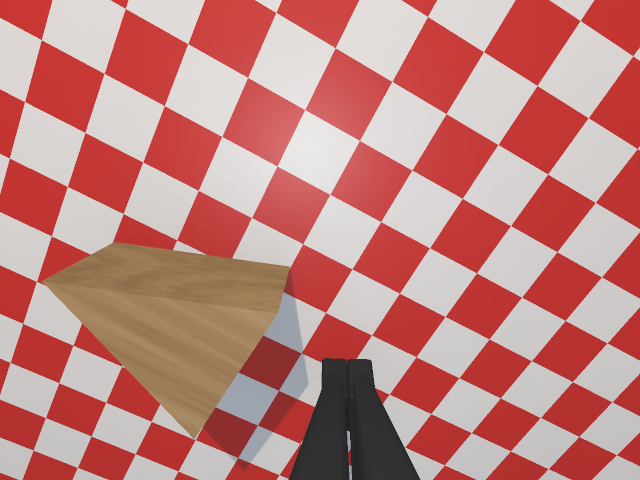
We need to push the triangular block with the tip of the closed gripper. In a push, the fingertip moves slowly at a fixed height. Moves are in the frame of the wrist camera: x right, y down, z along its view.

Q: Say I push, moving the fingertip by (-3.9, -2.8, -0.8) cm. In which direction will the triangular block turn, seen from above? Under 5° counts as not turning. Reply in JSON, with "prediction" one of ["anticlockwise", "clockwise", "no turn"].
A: {"prediction": "anticlockwise"}
